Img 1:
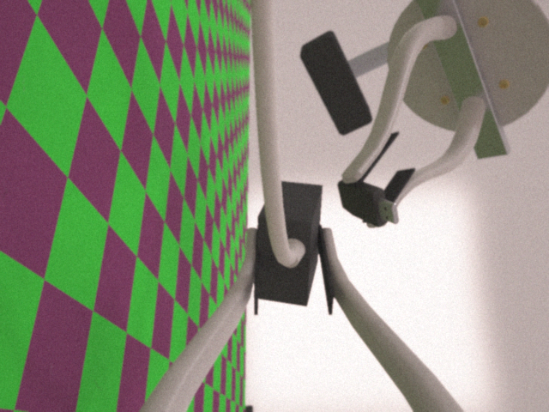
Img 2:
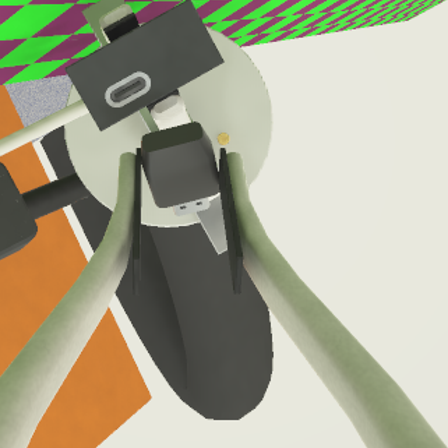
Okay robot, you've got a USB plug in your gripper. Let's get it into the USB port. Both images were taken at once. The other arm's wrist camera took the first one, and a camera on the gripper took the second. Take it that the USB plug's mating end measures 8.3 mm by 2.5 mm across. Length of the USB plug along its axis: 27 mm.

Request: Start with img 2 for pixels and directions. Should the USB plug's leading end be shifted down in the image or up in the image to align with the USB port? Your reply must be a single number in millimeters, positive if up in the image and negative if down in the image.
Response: 27
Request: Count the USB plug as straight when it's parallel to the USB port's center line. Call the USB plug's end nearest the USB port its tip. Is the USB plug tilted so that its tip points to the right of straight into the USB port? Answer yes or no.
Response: yes
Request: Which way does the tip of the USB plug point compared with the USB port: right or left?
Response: Right
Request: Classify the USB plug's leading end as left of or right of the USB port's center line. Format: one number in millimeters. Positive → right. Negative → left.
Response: 14
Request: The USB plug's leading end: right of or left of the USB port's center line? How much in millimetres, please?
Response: 14 mm right
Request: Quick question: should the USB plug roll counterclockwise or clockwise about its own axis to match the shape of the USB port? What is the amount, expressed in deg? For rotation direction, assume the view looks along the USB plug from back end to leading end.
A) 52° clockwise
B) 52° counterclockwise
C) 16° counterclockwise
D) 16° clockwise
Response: C
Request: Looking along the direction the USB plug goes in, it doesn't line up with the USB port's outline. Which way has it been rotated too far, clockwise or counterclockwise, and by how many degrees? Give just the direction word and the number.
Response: clockwise 16
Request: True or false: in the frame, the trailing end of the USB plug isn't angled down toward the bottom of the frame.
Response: True
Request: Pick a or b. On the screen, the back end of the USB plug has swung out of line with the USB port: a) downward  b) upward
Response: b
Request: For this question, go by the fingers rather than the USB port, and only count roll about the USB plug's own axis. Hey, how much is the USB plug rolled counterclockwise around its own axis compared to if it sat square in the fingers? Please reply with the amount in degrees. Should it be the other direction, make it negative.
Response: 10
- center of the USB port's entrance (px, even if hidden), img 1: (306, 208)
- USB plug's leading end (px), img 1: (395, 214)
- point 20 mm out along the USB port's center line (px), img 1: (314, 183)
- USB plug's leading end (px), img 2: (192, 208)
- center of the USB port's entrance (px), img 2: (128, 89)
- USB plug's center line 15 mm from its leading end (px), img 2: (181, 171)
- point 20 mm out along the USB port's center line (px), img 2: (128, 93)
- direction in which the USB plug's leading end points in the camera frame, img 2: [0.15, 0.60, 0.78]
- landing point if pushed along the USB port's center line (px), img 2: (191, 207)
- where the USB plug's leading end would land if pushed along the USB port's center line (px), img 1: (396, 217)
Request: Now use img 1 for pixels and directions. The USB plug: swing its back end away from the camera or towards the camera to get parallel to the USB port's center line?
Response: towards
